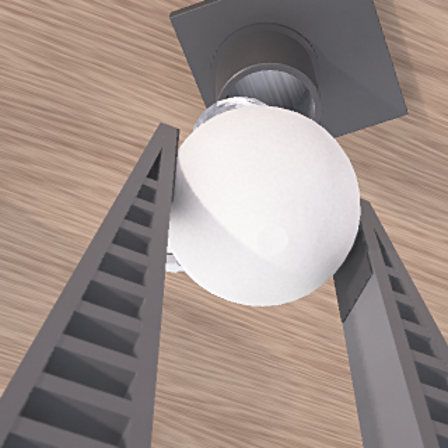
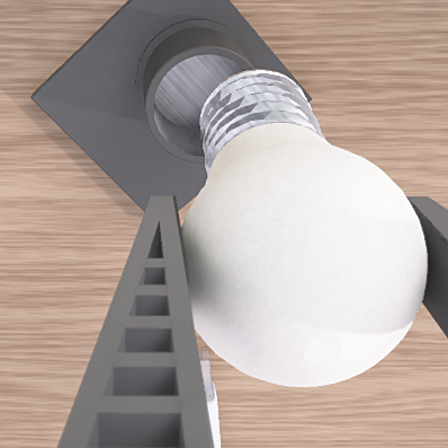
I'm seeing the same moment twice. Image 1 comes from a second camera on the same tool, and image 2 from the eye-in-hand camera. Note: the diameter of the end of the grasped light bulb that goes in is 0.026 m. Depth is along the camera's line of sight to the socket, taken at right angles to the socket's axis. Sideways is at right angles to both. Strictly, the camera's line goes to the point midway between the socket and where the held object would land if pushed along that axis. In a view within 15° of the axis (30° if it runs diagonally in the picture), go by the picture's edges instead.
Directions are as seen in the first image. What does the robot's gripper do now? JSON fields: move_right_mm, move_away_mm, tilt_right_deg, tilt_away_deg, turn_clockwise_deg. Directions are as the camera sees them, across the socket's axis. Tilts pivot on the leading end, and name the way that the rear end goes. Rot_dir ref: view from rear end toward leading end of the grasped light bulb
{"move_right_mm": 9.4, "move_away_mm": 1.6, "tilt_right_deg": -5, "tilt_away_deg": 11, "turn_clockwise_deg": 0}
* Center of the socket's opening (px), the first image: (268, 112)
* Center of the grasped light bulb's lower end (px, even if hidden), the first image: (237, 141)
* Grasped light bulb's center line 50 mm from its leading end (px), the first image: (258, 199)
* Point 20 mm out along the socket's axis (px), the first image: (272, 144)
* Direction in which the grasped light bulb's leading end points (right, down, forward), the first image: [-0.07, -0.23, 0.97]
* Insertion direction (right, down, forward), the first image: [0.00, -0.42, 0.91]
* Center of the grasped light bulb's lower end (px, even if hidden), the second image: (253, 117)
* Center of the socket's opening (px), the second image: (205, 107)
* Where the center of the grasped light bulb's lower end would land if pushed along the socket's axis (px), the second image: (241, 95)
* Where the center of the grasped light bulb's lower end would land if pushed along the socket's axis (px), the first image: (236, 110)
